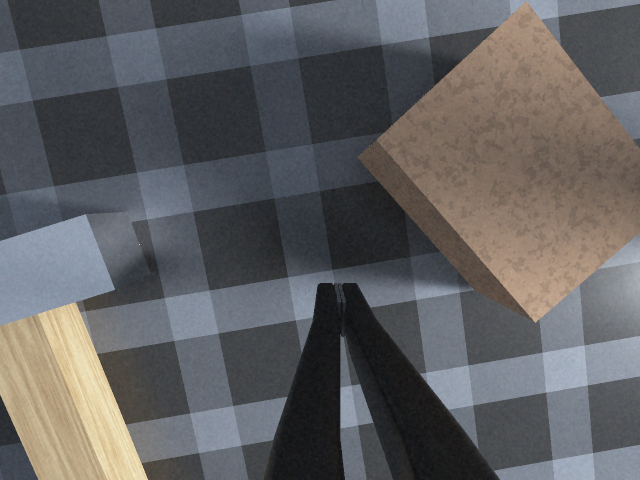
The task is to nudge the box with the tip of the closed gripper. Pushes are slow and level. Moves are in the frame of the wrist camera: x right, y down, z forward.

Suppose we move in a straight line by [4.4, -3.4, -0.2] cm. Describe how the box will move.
It slides along with almost no turn.

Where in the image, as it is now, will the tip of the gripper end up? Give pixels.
[466, 201]

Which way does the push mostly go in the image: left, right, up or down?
right

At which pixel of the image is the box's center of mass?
[494, 175]

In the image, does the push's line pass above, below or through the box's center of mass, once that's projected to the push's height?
Through it
